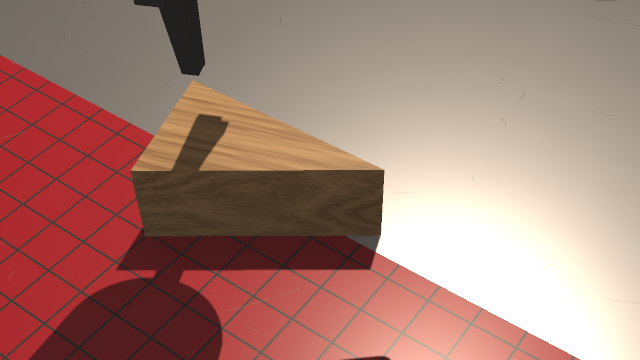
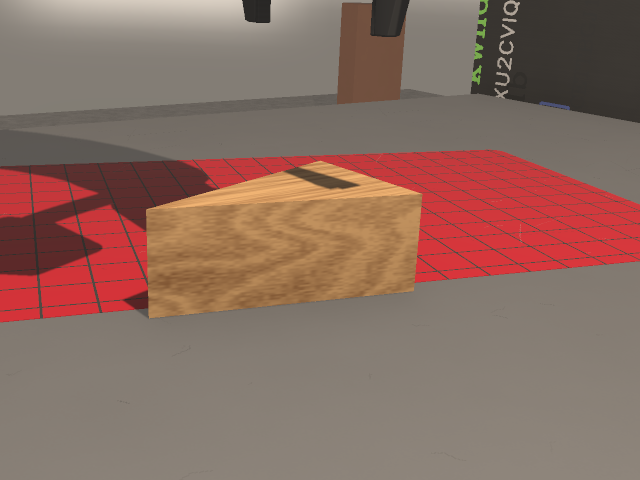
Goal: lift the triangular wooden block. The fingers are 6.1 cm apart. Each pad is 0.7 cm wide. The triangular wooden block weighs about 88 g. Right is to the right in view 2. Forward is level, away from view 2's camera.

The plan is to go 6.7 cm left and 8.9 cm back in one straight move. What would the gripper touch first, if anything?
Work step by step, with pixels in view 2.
Path of the gripper's tip: (316, 28) to (70, 38)
Height above the table: 10.4 cm to 10.4 cm
Nothing is in the way.
Answer: Nothing
